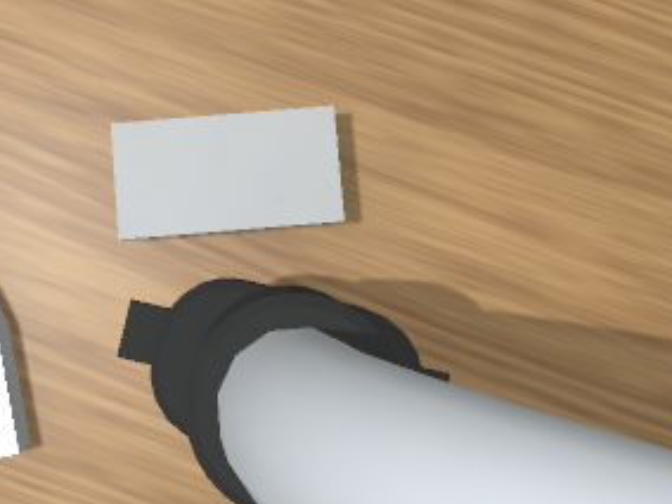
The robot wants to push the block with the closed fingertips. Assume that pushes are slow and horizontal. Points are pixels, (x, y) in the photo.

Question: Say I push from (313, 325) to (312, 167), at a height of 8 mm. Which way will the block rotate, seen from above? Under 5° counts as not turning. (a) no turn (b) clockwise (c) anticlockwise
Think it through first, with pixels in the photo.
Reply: In the photo, it goes mostly up.
The center of mass is at (227, 174).
The push's line passes right of the center of mass.
Pushing up, right of the center of mass, turns it counterclockwise.
Answer: c
